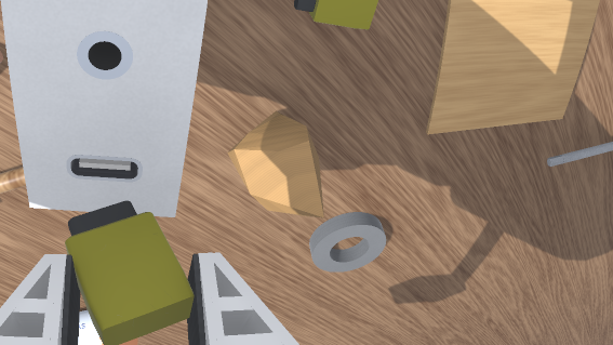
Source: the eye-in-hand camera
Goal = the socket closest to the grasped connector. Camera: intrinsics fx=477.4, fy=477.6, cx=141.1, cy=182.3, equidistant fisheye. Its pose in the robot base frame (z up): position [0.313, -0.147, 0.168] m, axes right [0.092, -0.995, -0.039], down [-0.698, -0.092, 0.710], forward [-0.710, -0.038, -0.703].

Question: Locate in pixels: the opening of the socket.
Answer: [104, 168]
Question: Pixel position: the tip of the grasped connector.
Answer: [99, 215]
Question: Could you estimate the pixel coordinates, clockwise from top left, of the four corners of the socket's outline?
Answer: [70, 157], [138, 161], [137, 179], [71, 175]
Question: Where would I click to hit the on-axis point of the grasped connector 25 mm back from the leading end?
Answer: [140, 304]
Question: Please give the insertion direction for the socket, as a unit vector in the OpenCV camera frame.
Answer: [0.04, -0.71, 0.70]
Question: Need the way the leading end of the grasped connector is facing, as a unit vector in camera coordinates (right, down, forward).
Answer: [-0.38, -0.69, 0.61]
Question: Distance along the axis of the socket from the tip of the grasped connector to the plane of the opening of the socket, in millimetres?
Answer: 12 mm
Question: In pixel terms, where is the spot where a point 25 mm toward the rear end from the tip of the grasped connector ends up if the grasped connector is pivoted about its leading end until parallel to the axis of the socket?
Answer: [88, 308]
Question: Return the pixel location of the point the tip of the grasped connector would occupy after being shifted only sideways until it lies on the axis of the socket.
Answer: [99, 203]
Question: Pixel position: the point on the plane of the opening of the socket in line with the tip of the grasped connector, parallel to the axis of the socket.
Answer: [104, 180]
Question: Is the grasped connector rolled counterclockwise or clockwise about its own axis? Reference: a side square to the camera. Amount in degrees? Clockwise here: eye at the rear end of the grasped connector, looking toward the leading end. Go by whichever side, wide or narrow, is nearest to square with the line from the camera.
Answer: clockwise, 10°
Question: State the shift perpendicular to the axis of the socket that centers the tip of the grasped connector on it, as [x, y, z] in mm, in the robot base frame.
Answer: [4.0, 0.2, 0.0]
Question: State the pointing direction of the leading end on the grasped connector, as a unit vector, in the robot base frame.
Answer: [0.02, 0.42, -0.91]
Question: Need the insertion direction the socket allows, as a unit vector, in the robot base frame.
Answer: [0.00, 0.00, -1.00]
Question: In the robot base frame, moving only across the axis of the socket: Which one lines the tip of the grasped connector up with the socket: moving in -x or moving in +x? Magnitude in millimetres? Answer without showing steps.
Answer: +x, 4 mm
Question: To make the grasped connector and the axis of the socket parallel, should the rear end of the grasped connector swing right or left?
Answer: left
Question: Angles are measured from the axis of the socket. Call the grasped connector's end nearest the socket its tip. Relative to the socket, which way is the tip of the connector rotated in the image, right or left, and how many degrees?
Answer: Left, 25 degrees
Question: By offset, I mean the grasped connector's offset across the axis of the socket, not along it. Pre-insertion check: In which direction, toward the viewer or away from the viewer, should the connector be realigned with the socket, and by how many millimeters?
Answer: Toward the viewer, 4 mm
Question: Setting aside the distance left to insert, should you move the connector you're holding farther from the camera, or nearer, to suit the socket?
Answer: Nearer
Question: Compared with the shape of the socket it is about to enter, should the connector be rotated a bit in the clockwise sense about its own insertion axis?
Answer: Yes
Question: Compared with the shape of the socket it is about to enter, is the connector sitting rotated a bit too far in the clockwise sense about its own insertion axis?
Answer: No
